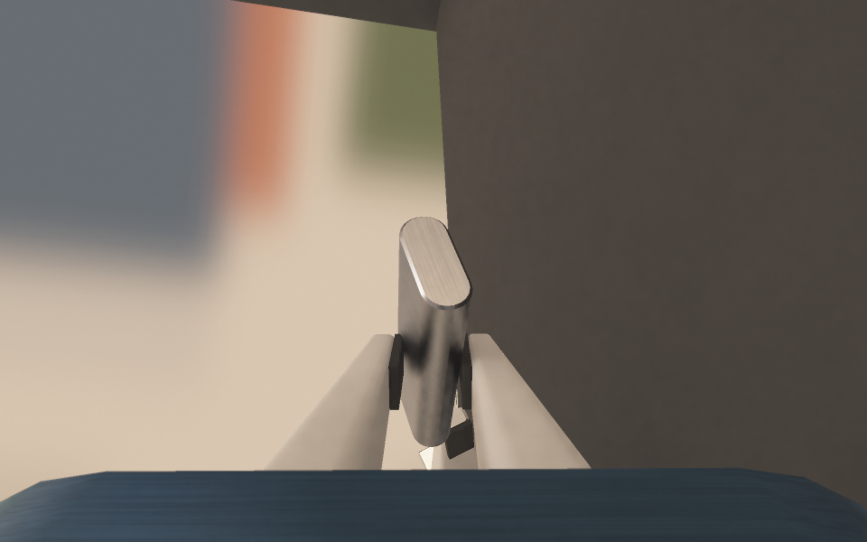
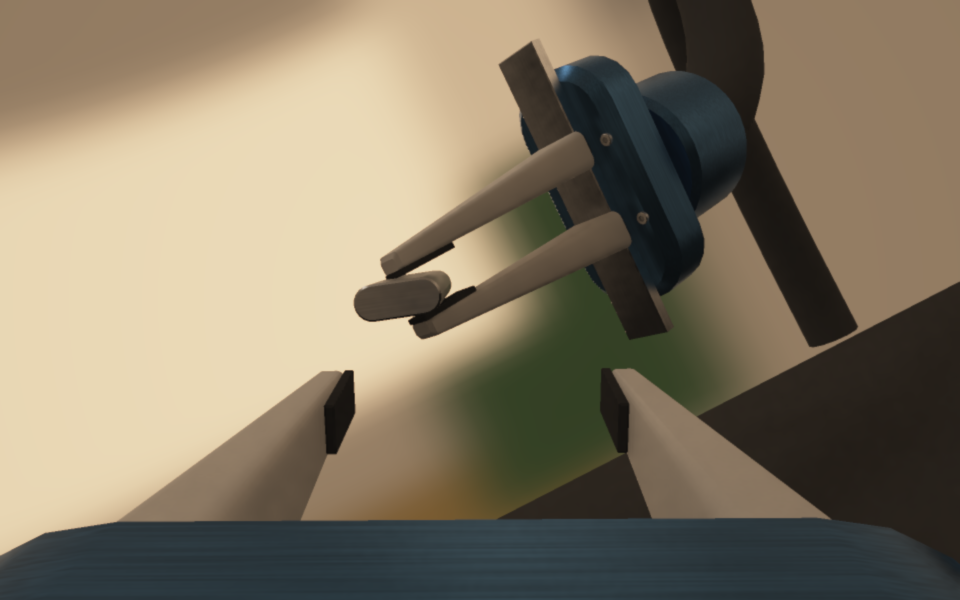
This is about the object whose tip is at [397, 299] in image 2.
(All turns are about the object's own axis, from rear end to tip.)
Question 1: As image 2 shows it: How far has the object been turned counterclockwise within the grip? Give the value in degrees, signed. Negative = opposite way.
-18
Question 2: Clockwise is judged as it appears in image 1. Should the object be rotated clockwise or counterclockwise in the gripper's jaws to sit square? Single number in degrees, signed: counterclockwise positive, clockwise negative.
-18
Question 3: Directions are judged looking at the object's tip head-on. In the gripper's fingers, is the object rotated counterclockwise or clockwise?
Clockwise
